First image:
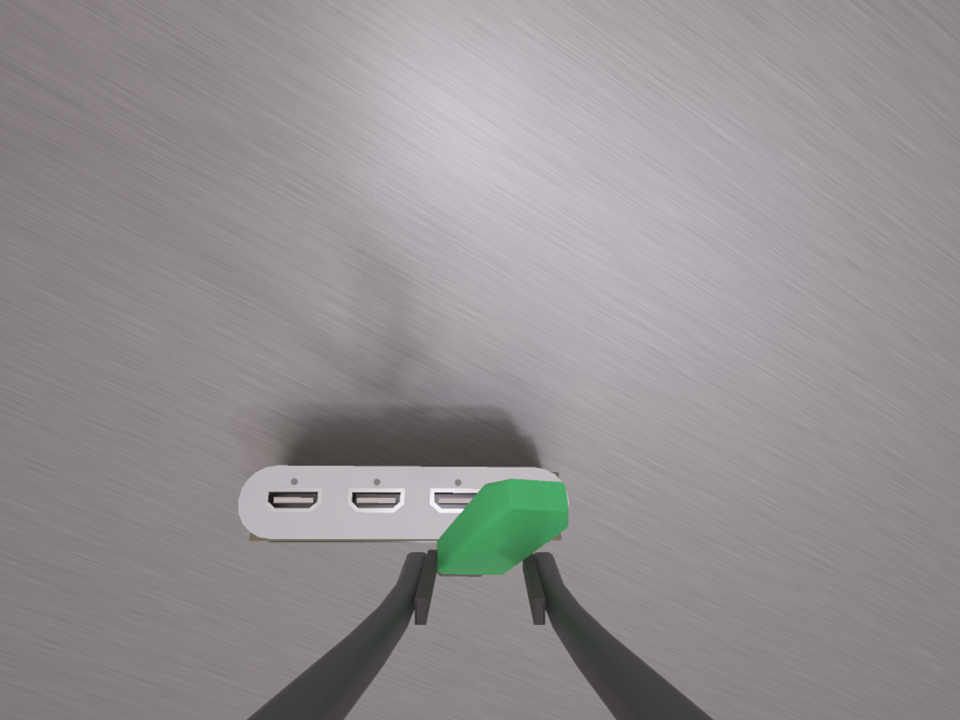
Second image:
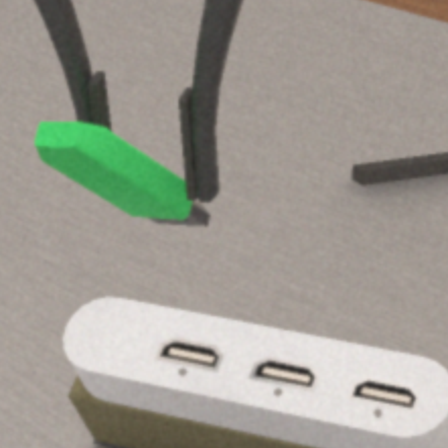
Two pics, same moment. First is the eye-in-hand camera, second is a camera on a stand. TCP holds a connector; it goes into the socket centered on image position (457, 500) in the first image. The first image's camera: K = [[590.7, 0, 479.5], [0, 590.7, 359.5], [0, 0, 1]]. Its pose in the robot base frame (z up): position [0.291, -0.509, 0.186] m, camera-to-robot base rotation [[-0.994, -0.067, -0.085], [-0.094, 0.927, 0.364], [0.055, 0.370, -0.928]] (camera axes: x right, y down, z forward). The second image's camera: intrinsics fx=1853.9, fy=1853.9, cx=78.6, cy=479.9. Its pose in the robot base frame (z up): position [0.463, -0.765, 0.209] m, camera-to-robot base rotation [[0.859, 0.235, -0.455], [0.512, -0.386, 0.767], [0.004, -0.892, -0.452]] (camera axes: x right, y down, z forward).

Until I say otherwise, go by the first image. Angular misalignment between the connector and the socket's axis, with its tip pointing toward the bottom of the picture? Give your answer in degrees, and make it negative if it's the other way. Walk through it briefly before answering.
Tip at (459, 566)
30 mm back along its center line: (501, 528)
If it were straight, that would be at (465, 573)
The difference has a component of 44.8 px toward the top of the picture
At about 5.47 px/mm, that's 44.8 / 5.47 = 8.2 mm
Its tail end leans asin(8.2 / 30) = 16° that way, so its tip points toward the bottom of the picture
So: 16

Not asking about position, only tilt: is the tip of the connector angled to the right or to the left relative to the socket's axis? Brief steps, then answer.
Tip at (459, 566)
30 mm back along its center line: (501, 528)
If it were straight, that would be at (465, 573)
The difference has a component of 36.9 px to the right
At about 5.19 px/mm, that's 36.9 / 5.19 = 7.1 mm
Its tail end leans asin(7.1 / 30) = 14° that way, so its tip points to the left
So: left

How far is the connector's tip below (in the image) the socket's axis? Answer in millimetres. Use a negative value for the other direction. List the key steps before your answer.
Tip at (459, 566), socket at (457, 500)
Gap along the axis ≈ 31.9 mm
Pushed straight in, it lands at (455, 562)
Its miss has a component of 62.0 px toward the bottom of the picture
Scale that way ≈ 3.56 px/mm
Offset = 62.0 / 3.56 = 17.4 mm
So: 17.4

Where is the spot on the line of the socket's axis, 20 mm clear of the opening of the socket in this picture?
(460, 495)

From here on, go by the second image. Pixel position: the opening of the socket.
(190, 353)

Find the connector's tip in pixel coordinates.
(185, 216)

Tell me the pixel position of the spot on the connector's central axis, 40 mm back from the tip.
(81, 150)

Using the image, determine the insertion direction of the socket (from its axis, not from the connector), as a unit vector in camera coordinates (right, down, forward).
[0.29, 0.45, 0.85]

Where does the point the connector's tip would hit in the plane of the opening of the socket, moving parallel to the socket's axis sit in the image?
(217, 292)

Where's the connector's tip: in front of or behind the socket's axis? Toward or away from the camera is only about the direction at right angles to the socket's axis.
behind

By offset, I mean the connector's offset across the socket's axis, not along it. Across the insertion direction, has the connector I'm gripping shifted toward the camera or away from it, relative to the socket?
It has shifted away from the camera.
